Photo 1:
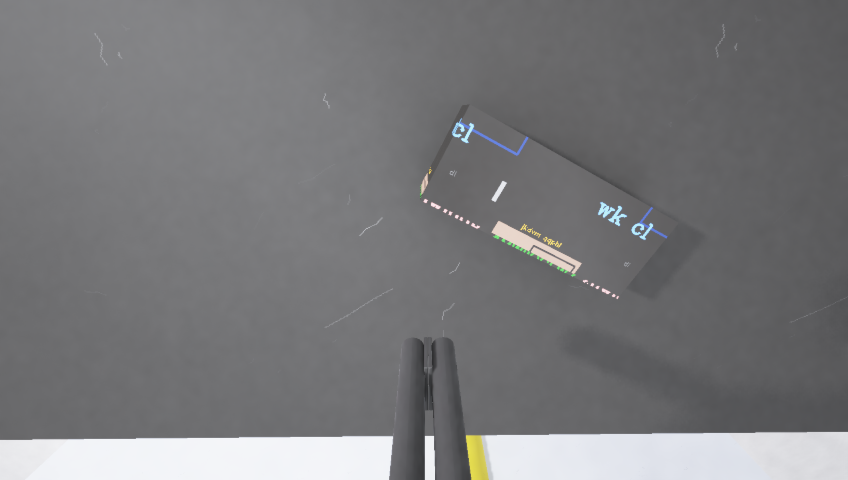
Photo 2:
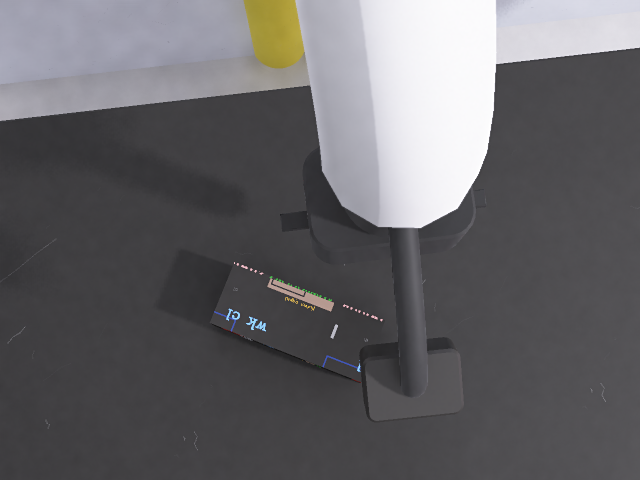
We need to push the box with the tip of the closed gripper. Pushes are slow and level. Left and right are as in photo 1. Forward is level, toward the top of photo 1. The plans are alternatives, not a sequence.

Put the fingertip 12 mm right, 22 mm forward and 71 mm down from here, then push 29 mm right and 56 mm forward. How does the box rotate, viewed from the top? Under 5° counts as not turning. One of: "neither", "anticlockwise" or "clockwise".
clockwise

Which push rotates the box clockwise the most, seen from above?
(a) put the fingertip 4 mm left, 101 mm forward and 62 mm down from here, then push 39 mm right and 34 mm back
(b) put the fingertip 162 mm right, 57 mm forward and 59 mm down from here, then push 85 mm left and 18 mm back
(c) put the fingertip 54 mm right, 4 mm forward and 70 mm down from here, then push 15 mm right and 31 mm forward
(b)

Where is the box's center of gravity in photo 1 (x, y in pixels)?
[540, 203]

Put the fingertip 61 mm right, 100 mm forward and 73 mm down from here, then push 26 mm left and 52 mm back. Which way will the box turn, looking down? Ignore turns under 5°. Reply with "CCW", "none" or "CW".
CCW

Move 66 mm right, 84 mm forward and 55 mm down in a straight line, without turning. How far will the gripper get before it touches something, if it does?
About 100 mm

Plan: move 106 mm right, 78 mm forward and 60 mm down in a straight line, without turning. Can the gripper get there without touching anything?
No

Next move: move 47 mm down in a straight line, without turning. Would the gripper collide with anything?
No

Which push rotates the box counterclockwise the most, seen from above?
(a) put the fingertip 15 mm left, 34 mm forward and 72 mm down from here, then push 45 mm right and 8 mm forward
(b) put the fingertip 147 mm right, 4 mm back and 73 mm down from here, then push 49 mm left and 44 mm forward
(b)

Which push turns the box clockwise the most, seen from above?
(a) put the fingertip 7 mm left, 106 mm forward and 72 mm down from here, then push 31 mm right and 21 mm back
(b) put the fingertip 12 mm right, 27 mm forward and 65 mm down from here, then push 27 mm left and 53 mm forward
(b)

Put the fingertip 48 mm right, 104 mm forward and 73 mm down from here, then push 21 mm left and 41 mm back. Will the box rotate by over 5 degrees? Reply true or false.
true

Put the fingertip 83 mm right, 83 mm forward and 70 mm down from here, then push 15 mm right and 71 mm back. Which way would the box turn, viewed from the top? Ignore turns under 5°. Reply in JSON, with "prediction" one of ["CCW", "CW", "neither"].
{"prediction": "CW"}

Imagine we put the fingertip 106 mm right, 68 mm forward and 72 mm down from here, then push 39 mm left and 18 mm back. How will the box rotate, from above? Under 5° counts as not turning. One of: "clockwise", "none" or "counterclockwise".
clockwise

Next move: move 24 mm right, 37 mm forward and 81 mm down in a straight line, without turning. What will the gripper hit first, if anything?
The box
